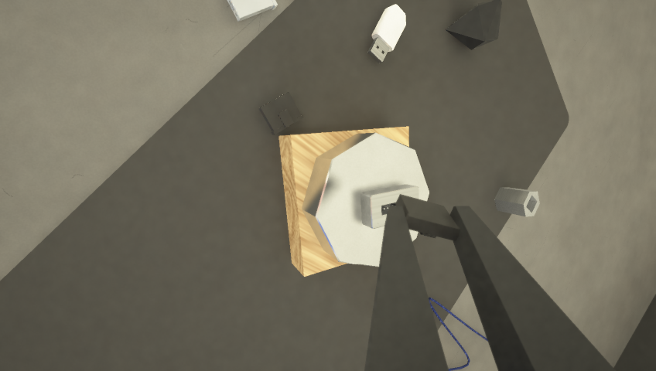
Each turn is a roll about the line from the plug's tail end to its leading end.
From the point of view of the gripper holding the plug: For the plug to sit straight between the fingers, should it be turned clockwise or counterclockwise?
counterclockwise
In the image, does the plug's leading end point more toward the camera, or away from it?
away
